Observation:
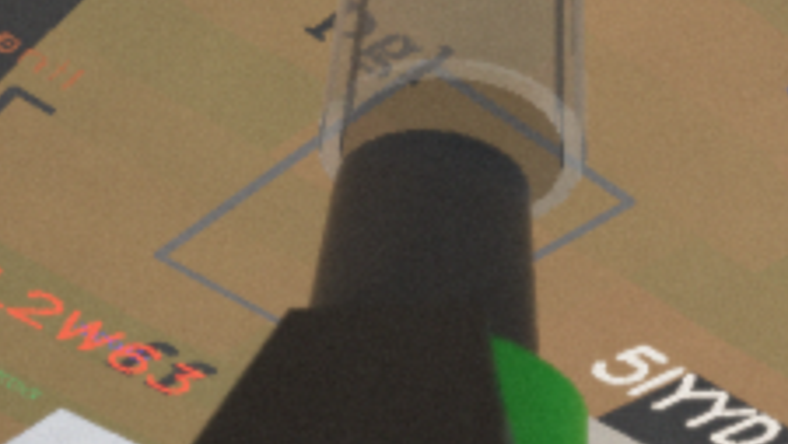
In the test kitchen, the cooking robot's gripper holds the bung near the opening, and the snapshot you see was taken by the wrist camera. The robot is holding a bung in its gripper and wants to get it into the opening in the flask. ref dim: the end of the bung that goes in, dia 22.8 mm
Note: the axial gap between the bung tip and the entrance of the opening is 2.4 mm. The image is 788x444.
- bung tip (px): x=431, y=194
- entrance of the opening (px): x=451, y=155
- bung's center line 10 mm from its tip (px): x=426, y=272
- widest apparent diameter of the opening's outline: 225 px
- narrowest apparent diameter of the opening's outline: 145 px
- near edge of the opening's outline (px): x=457, y=78
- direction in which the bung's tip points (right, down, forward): [0.00, -0.72, 0.69]
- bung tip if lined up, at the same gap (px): x=450, y=173
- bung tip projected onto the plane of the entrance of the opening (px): x=433, y=176
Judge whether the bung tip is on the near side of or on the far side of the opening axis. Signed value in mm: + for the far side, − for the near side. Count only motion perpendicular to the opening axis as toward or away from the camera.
3.6
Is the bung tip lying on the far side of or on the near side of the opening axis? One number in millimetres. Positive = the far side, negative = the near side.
3.6
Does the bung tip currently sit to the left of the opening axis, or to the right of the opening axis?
left
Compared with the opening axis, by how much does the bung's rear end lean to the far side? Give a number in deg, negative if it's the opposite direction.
0
